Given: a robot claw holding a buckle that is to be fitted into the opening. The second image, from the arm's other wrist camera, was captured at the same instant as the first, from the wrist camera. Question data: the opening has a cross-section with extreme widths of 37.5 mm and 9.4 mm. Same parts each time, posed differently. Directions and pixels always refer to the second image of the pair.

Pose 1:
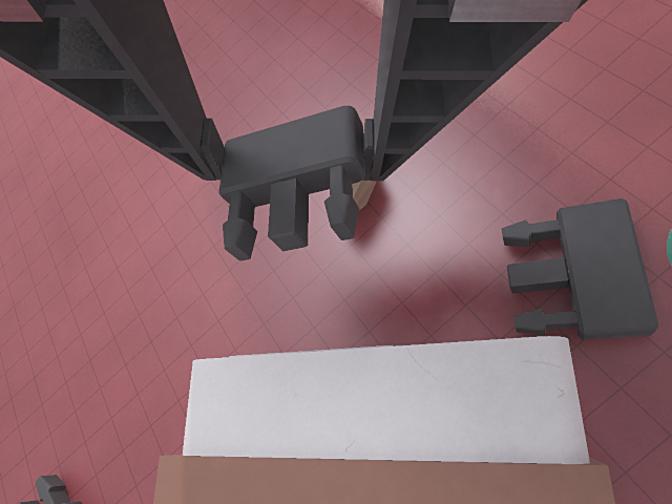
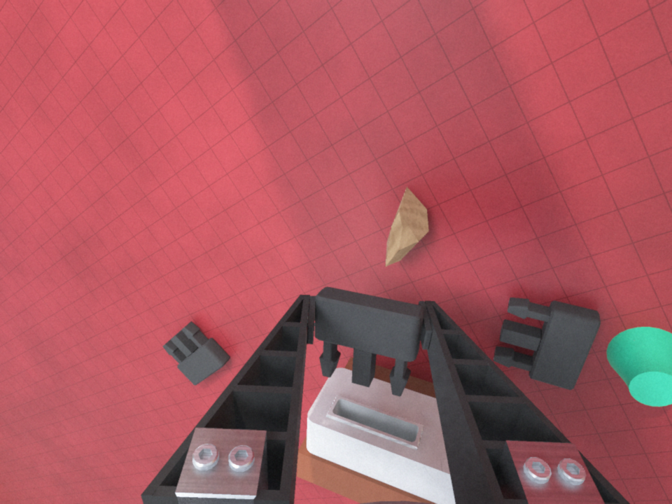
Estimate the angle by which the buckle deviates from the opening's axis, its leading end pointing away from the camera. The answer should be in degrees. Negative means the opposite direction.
-6.8
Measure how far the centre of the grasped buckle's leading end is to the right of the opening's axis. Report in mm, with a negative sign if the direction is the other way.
-6.9
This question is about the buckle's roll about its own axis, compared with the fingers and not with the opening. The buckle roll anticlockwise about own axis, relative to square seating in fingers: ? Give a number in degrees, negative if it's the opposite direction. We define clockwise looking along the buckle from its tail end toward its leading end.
-20.8
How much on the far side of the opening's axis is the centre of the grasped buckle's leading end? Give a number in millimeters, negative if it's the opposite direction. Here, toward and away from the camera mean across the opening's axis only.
-4.8

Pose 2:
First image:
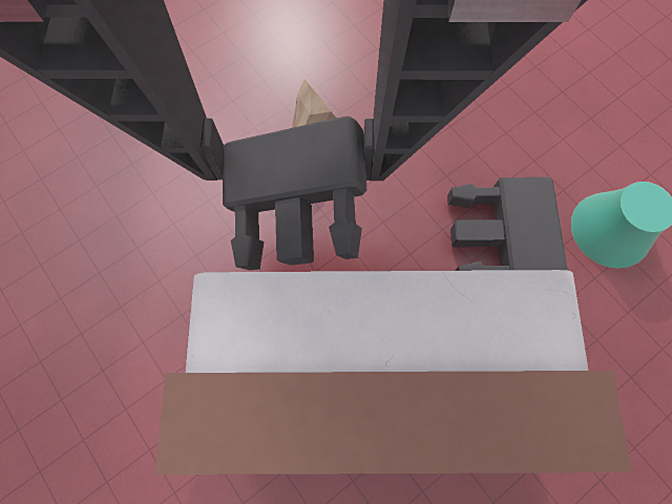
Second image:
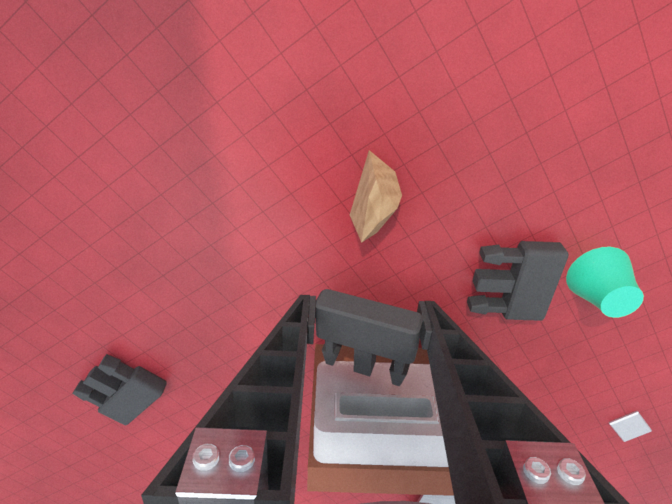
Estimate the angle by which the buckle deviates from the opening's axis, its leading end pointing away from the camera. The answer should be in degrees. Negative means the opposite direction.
7.1
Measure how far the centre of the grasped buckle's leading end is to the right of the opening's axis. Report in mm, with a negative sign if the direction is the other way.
-10.7
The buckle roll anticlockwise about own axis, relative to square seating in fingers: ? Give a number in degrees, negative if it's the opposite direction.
-19.7
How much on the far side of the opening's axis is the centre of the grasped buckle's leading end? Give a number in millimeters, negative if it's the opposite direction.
11.5

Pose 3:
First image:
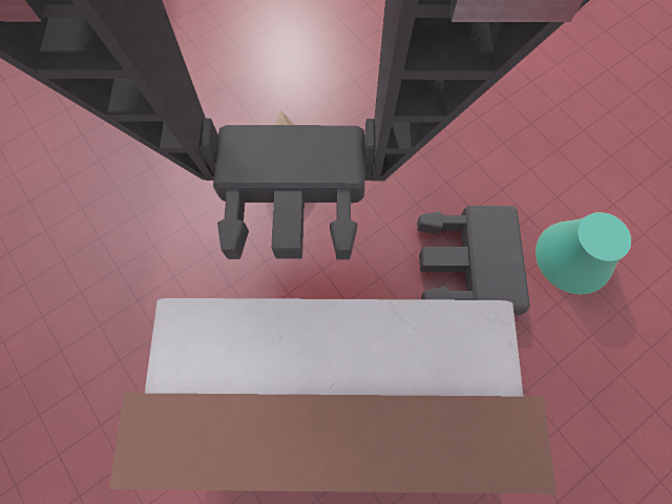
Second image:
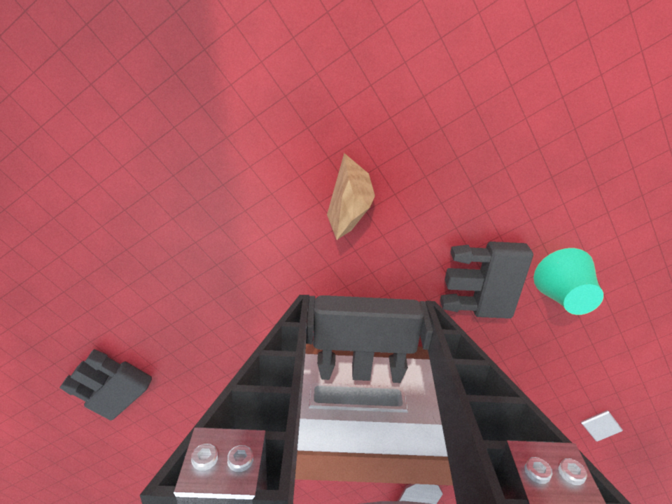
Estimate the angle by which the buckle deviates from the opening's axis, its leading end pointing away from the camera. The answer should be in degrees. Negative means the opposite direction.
0.0
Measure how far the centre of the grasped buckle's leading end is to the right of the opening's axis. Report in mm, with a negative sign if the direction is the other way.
0.0
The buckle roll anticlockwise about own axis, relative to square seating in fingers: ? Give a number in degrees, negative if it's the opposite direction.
0.0
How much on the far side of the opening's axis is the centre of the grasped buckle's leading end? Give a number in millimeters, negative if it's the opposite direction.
0.0

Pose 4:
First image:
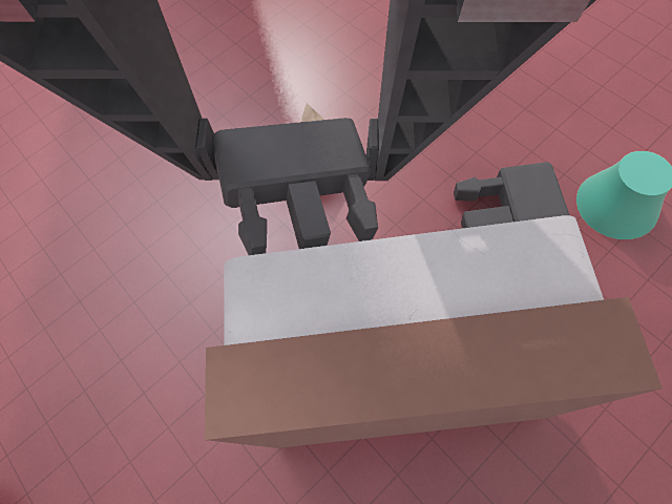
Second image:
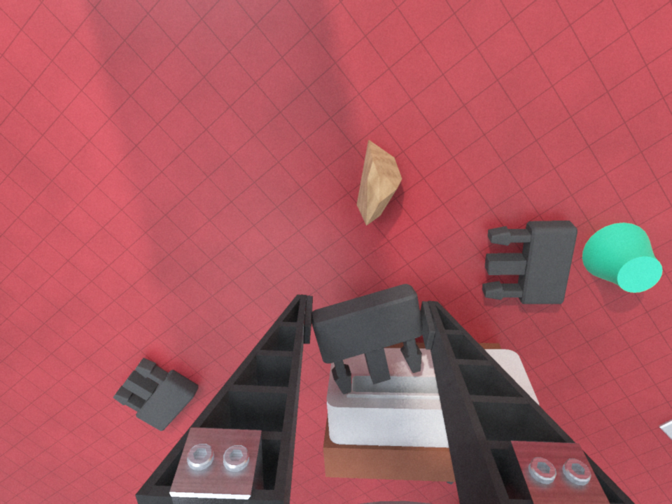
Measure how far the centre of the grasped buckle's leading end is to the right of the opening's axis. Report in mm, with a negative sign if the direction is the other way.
-7.3
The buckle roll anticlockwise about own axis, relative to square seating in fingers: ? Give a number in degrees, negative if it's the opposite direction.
10.2
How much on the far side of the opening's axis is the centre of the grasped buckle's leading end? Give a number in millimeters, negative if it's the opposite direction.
-0.8
